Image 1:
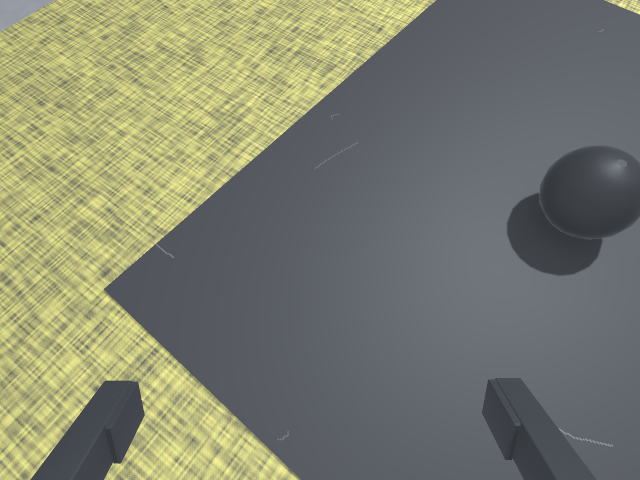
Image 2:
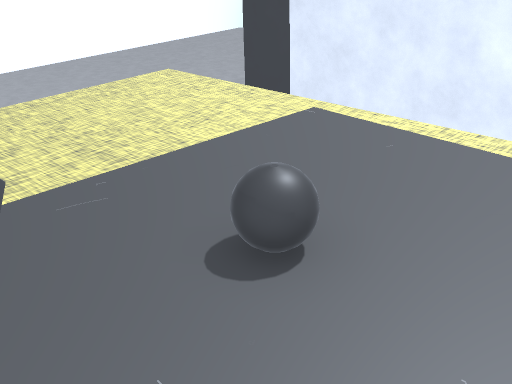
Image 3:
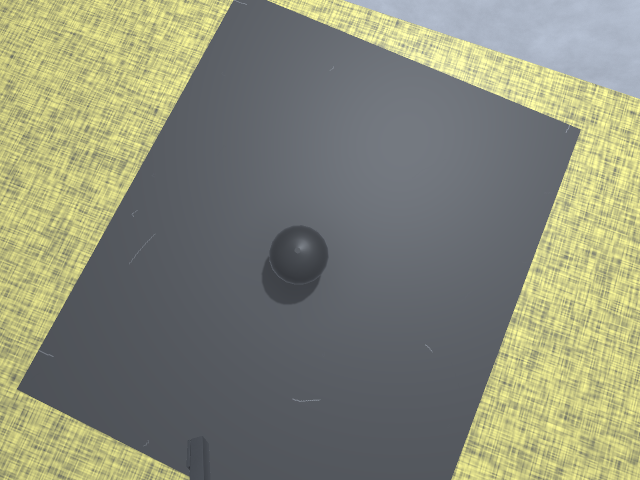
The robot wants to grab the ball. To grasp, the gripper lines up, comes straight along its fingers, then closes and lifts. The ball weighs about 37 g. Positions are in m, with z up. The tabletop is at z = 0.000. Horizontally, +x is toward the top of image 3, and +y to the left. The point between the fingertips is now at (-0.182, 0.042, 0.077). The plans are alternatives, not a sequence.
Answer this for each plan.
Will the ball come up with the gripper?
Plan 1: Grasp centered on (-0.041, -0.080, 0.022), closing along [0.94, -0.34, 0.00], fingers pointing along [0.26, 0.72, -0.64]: Yes.
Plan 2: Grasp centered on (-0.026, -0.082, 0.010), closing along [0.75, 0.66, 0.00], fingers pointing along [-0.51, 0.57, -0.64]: No.
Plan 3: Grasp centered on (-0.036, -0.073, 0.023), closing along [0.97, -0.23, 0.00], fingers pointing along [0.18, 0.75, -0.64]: Yes.
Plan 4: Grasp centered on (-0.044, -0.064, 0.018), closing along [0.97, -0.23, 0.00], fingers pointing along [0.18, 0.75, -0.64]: Yes.
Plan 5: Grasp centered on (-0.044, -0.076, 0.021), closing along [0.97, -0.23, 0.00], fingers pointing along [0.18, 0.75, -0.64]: Yes.
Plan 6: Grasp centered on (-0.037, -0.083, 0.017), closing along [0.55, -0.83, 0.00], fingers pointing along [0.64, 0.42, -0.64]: Yes.
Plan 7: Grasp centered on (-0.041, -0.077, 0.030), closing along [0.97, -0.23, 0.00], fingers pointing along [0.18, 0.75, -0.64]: Yes.
